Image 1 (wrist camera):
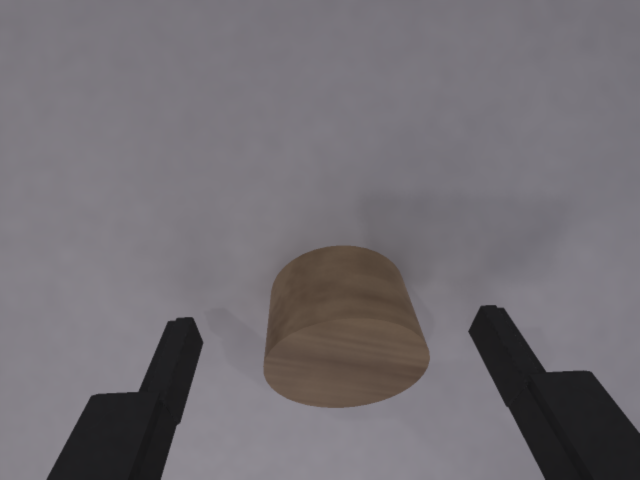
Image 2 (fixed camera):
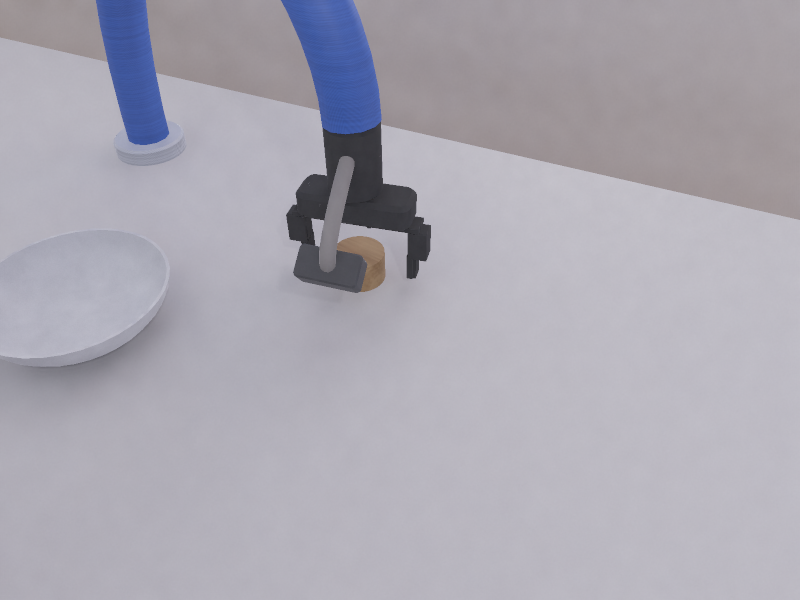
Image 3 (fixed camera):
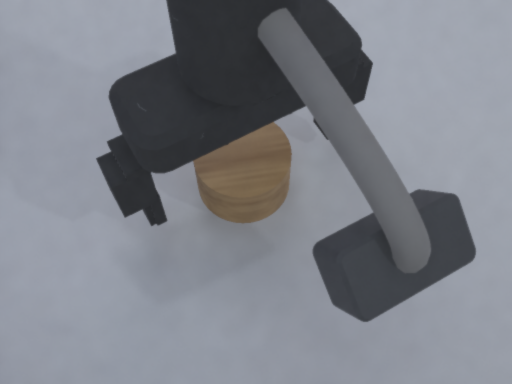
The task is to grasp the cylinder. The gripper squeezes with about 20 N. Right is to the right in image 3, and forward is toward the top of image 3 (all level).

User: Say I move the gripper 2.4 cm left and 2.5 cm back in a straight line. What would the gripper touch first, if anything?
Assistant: The cylinder
